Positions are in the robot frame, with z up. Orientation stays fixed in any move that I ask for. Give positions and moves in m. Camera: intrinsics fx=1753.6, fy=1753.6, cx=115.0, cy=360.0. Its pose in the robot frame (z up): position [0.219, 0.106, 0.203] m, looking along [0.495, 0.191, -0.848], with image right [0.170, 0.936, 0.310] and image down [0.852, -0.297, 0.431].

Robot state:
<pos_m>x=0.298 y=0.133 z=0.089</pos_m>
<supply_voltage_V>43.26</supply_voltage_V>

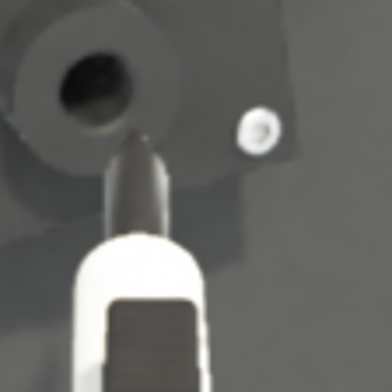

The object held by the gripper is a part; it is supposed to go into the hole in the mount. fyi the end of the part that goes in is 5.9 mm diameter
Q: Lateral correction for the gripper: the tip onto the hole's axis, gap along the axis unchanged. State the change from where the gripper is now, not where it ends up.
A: x=-0.001 y=0.000 z=0.000
